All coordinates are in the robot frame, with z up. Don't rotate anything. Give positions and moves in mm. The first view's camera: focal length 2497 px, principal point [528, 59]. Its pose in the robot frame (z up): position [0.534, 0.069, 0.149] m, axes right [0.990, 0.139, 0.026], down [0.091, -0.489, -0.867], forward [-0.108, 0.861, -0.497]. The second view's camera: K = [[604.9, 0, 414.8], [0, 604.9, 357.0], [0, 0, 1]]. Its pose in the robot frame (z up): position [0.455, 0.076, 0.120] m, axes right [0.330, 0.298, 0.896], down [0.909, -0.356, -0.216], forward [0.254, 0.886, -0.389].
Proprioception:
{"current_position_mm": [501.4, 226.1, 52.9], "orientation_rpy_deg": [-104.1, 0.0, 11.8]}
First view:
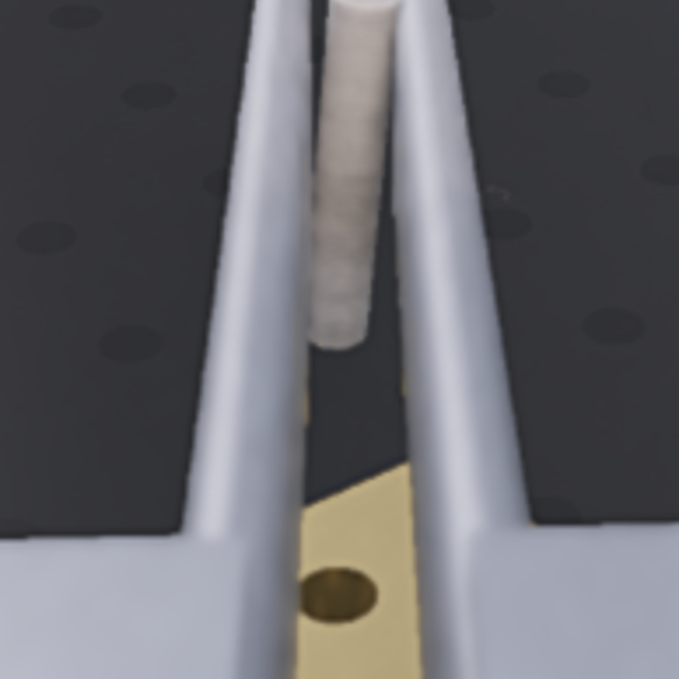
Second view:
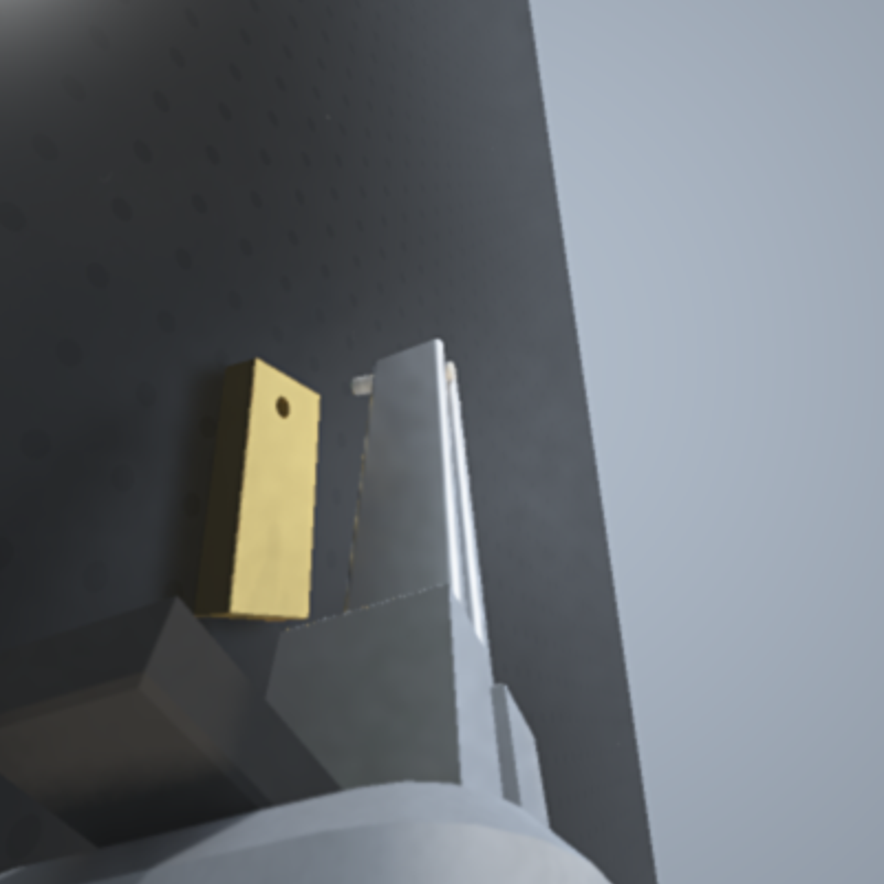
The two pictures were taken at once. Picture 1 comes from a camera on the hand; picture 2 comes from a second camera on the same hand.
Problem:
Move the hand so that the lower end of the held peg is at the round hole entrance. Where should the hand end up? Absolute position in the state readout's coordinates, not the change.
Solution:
[501.9, 223.6, 28.9]
